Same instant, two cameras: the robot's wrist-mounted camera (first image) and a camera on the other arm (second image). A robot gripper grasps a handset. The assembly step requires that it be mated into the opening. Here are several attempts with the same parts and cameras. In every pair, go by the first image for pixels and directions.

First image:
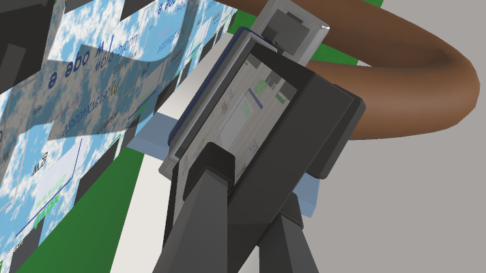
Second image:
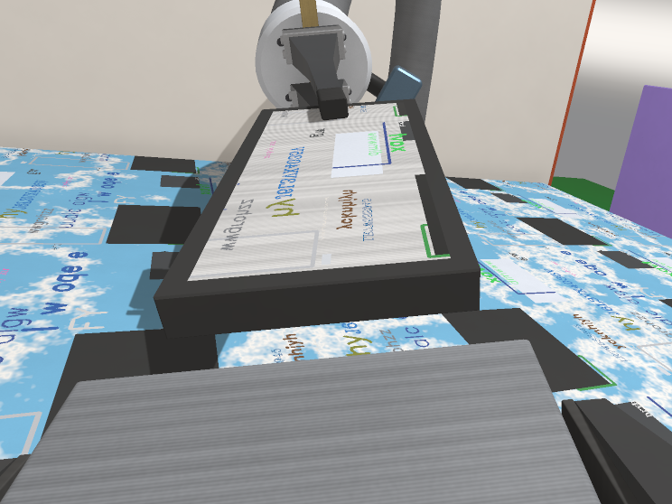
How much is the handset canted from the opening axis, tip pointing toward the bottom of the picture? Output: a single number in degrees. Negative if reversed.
0

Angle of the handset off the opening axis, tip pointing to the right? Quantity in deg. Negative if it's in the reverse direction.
0

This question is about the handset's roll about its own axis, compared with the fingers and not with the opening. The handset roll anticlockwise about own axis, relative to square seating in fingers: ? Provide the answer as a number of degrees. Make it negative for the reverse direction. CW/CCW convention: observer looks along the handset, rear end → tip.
0

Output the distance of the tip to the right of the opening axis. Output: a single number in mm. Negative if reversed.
0.0

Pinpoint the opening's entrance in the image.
(222, 104)

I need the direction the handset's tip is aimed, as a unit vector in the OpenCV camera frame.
[-0.08, -0.13, 0.99]

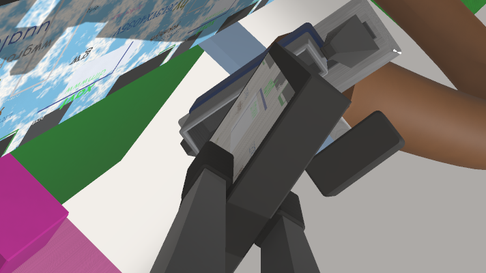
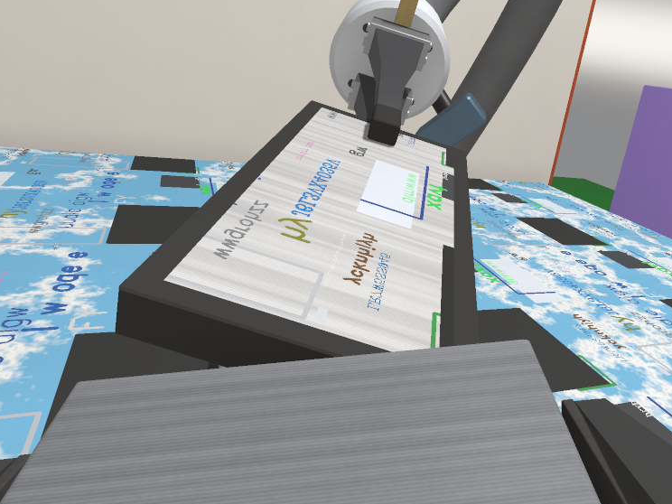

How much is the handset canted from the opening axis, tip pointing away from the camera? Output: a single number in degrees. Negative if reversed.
9

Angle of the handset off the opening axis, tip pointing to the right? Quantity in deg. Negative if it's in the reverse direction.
-4

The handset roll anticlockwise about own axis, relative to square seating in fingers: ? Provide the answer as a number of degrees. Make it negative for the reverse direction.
0

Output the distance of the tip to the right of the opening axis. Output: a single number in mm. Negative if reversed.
-2.4

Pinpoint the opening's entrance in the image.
(251, 103)

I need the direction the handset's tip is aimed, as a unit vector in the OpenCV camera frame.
[-0.01, -0.13, 0.99]

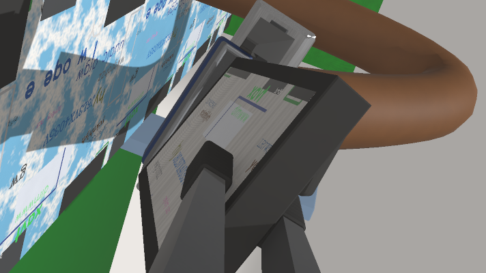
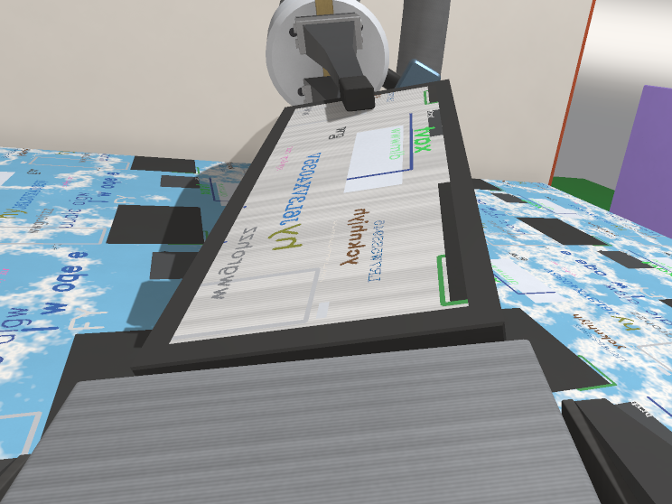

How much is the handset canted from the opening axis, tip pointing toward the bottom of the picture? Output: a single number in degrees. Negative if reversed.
2

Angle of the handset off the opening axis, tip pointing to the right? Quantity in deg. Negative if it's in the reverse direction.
-6

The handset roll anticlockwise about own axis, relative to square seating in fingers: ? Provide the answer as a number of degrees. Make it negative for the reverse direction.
-7

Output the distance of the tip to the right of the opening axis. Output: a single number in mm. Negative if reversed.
0.2

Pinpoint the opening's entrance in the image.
(196, 121)

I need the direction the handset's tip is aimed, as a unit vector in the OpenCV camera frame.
[-0.18, -0.08, 0.98]

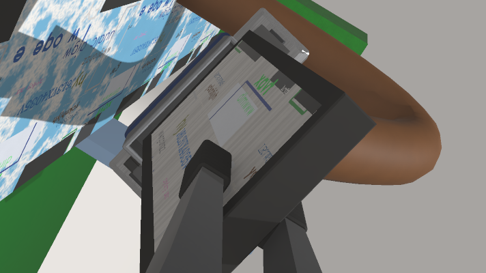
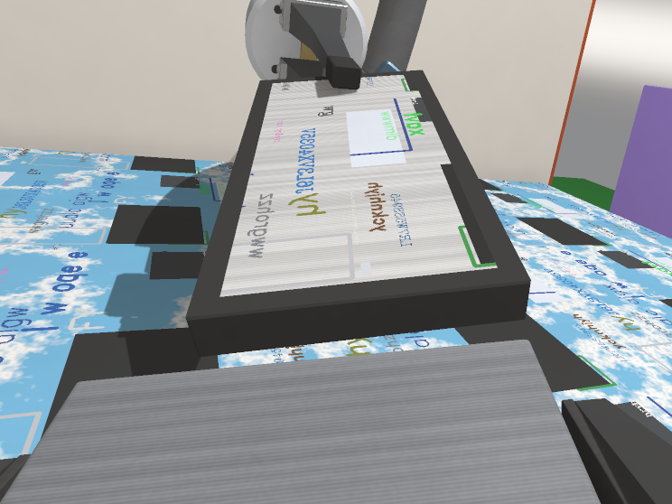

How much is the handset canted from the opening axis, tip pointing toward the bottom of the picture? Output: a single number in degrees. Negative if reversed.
-6

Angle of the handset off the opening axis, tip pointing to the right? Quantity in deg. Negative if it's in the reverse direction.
-2

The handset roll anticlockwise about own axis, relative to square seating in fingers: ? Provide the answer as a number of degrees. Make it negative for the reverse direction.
-11

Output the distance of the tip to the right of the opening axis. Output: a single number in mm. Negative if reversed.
6.5

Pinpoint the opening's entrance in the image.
(188, 103)

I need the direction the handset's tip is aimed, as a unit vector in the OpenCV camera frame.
[-0.15, -0.20, 0.97]
